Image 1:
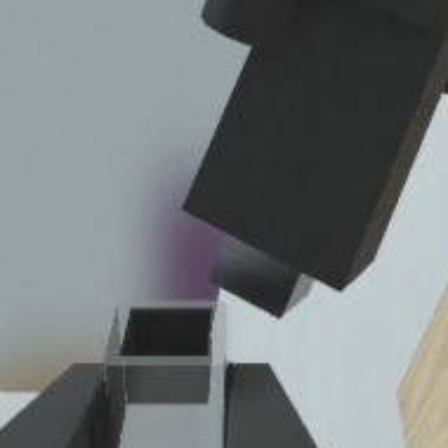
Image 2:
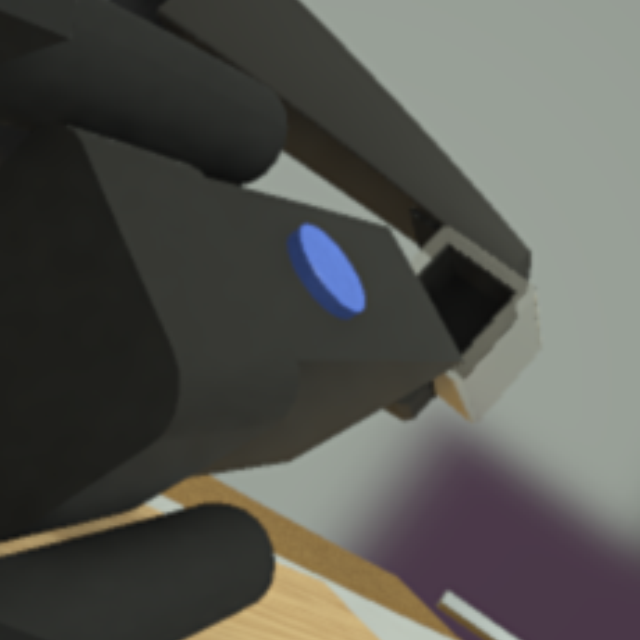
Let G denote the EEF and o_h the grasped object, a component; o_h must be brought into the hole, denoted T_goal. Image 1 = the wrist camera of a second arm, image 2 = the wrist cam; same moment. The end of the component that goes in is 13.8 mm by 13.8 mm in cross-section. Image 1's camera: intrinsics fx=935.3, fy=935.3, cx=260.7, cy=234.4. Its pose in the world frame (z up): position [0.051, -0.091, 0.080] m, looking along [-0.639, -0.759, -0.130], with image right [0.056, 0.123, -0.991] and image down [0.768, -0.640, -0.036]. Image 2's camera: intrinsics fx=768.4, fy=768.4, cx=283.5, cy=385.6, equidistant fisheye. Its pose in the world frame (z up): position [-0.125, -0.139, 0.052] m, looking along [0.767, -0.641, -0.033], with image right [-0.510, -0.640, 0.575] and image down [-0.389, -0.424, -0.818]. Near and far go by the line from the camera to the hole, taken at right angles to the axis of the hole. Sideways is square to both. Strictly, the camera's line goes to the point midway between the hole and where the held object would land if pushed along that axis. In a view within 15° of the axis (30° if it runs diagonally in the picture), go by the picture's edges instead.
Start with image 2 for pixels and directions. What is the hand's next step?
Swing the component's rear end 17 deg right and 14 deg away from the camera, pivoting on its tip. Roll it 24 deg counterclockwise, as seen from its rear end. Move the component 14.8 mm right and 5.5 mm away from the camera. Then push it straight in.
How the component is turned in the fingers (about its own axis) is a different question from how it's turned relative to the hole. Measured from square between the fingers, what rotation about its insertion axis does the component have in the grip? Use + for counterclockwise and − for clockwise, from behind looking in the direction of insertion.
31°
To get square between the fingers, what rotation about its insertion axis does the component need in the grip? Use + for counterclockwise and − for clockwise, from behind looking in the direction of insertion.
-31°
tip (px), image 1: (258, 290)
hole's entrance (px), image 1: (168, 331)
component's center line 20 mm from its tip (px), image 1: (302, 185)
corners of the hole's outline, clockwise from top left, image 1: (132, 309), (210, 309), (206, 354), (122, 354)
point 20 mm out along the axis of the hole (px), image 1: (162, 229)
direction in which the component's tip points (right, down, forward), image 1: [-0.36, 0.87, 0.34]
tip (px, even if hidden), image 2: (368, 348)
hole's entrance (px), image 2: (451, 299)
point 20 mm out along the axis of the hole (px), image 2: (430, 238)
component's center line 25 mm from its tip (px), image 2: (285, 346)
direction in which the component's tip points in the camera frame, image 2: [0.49, -0.03, 0.87]
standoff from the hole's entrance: 8.9 mm
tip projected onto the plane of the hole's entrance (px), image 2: (382, 369)
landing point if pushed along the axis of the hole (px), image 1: (258, 334)
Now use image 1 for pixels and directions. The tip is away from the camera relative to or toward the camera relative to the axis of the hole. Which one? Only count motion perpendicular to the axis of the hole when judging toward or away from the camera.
toward
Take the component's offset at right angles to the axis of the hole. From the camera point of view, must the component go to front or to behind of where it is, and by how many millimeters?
To behind, 1.9 mm
